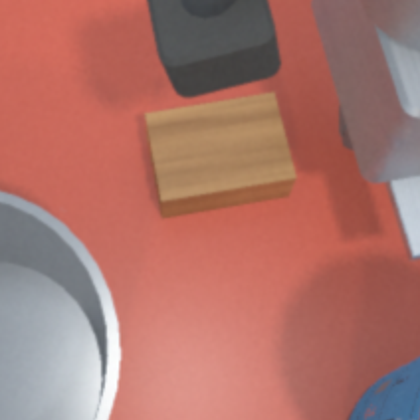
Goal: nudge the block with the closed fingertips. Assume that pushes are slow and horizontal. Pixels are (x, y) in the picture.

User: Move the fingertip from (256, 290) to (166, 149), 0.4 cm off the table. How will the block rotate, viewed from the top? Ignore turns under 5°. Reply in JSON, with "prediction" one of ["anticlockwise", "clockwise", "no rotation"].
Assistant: {"prediction": "clockwise"}
